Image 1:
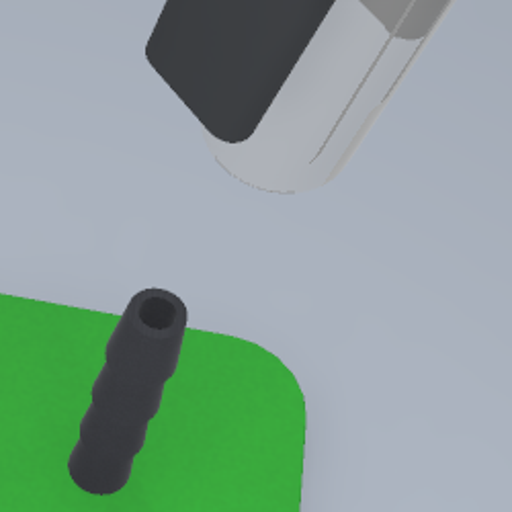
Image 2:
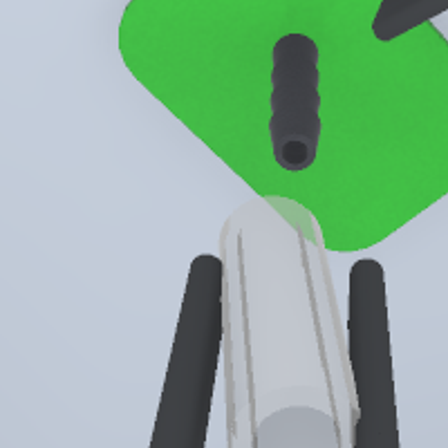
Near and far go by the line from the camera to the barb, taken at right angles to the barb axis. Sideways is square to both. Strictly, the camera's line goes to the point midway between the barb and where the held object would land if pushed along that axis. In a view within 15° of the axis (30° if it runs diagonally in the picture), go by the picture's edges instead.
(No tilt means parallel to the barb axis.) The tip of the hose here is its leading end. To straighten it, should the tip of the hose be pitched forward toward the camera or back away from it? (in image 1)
The tip should be pitched forward toward the camera.
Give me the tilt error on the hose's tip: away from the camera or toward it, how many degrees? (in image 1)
Away from the camera, 7°
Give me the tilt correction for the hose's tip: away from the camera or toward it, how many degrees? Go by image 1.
Toward the camera, 7°
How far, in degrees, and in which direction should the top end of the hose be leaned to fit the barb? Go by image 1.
3° to the left
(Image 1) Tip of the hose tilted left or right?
Left
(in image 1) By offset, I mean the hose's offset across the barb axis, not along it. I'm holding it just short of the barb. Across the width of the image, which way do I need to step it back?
To the left.
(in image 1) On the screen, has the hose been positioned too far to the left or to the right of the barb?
It has been positioned too far to the right.
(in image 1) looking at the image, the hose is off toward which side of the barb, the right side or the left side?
the right side
